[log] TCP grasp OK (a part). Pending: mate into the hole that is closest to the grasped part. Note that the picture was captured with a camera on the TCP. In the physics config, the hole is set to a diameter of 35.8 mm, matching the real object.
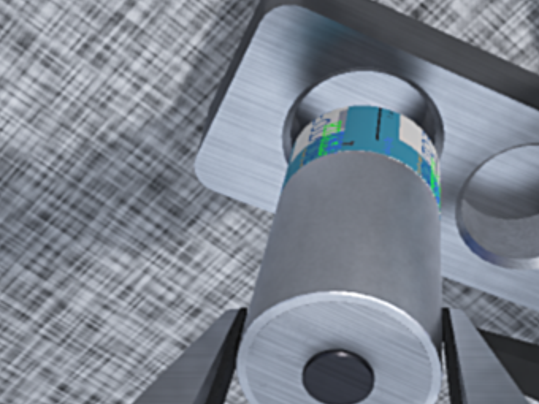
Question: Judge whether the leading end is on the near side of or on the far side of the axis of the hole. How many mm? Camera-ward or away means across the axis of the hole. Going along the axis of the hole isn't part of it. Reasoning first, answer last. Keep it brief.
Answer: Leading end at (364, 170), hole at (363, 140)
Gap along the axis ≈ 21.6 mm
Pushed straight in, it lands at (361, 121)
Its miss has a component of 18.6 px to the near side
Scale that way ≈ 3.56 px/mm
Offset = 18.6 / 3.56 = 5.2 mm
Answer: 5.2 mm to the near side

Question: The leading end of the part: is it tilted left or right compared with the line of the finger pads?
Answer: right

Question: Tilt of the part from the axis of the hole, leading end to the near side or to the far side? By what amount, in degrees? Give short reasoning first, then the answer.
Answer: Leading end at (364, 170)
50 mm back along its center line: (344, 327)
If it were straight, that would be at (373, 329)
The difference has a component of 3.4 px to the near side
At about 4.49 px/mm, that's 3.4 / 4.49 = 0.8 mm
Its back end leans asin(0.8 / 50) = 1° that way, so its leading end points to the far side
Answer: 1° to the far side

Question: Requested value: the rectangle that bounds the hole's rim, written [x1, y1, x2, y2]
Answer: [290, 75, 436, 201]

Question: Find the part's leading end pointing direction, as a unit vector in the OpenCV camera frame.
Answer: [0.04, -0.45, 0.89]

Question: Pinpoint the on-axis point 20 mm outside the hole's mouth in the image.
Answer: (366, 186)
